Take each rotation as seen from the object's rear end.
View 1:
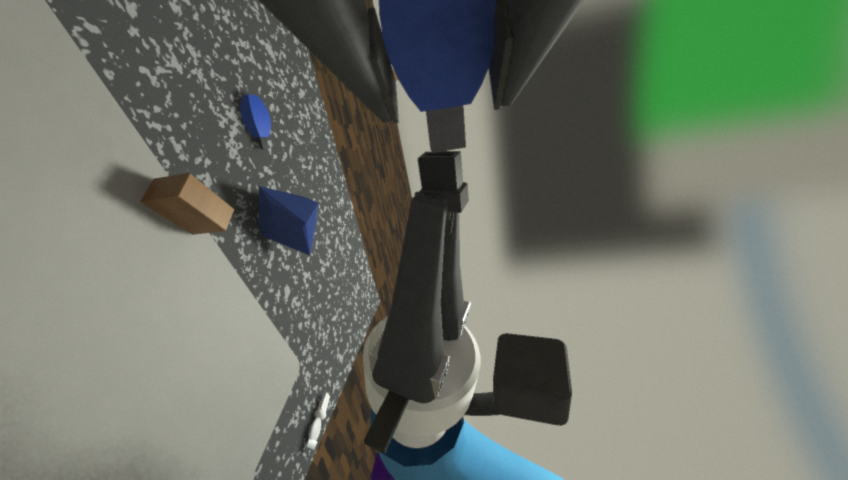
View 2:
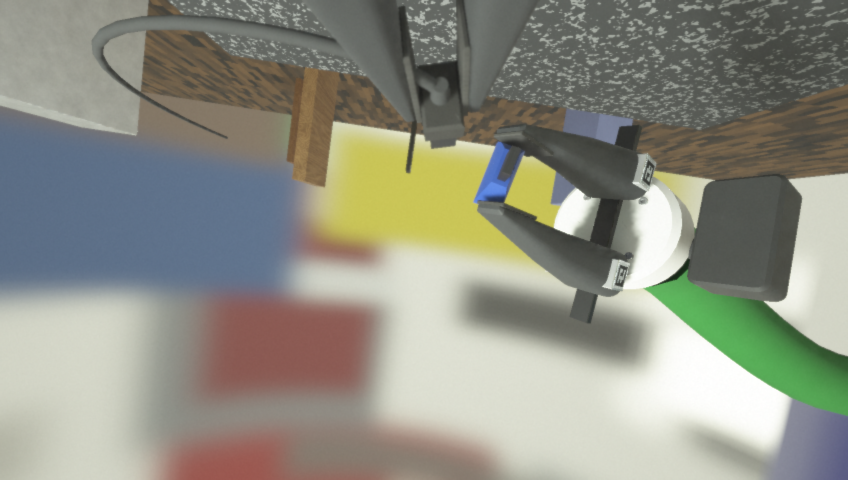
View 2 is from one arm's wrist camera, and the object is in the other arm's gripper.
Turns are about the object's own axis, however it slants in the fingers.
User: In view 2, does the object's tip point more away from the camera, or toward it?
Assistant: toward
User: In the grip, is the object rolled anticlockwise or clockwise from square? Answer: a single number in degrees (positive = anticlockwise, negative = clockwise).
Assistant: 7
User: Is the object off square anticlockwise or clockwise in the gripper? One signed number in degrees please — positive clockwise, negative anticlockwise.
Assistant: -7
